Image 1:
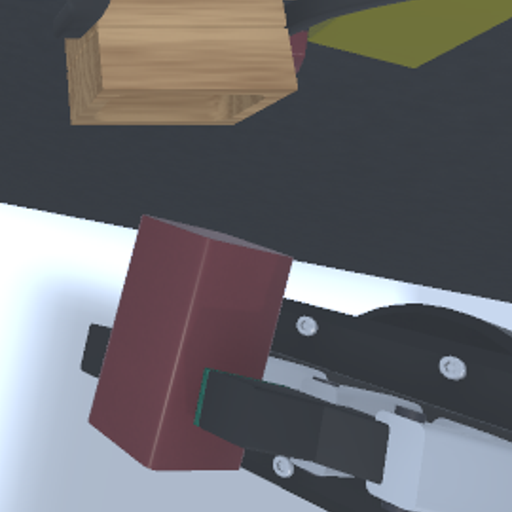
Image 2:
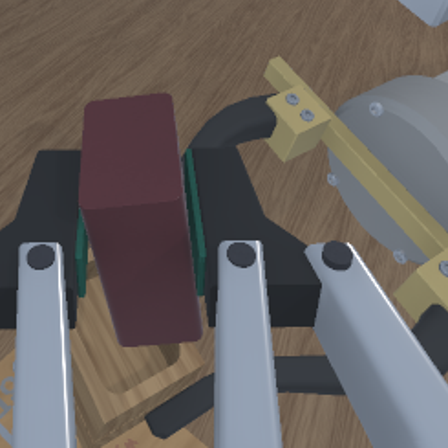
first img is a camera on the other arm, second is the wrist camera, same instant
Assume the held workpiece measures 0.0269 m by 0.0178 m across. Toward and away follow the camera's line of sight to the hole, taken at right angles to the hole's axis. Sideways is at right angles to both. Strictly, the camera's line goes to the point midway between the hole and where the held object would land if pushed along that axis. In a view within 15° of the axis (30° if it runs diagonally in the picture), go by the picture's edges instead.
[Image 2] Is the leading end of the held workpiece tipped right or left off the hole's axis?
right

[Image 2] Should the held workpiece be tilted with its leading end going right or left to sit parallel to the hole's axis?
left
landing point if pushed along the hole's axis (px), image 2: (130,336)
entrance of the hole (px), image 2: (117,316)
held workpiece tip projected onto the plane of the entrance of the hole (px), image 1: (200,108)
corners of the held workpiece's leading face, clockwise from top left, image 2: (117,235), (191,228), (204,341), (117,348)
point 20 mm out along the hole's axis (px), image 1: (185,202)
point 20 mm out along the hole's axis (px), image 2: (135,277)
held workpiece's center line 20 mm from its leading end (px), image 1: (192,332)

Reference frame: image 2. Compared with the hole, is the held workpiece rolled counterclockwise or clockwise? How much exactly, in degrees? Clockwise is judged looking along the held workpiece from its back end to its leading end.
clockwise, 30 degrees

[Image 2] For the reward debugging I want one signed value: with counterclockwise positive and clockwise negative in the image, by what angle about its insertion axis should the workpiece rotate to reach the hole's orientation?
30°
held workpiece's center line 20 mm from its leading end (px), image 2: (145,225)
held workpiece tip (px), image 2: (156,283)
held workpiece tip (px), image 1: (217,235)

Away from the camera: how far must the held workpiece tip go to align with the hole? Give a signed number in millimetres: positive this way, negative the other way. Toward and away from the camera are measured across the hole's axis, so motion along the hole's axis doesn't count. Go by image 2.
2.6

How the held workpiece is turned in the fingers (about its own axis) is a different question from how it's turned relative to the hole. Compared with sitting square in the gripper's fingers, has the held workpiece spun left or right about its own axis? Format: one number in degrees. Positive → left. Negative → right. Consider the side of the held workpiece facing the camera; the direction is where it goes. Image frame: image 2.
0
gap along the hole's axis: 26.7 mm
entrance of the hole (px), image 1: (174,108)

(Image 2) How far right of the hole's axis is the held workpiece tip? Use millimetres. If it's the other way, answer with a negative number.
4.8

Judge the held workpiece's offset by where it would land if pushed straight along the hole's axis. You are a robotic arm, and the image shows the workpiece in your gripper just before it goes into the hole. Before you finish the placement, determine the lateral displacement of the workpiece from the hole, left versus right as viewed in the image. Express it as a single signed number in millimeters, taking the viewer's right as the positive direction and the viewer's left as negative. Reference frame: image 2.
+4.8 mm

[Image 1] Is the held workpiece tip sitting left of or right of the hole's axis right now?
right

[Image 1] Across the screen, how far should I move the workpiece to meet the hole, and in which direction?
5.2 mm to the left
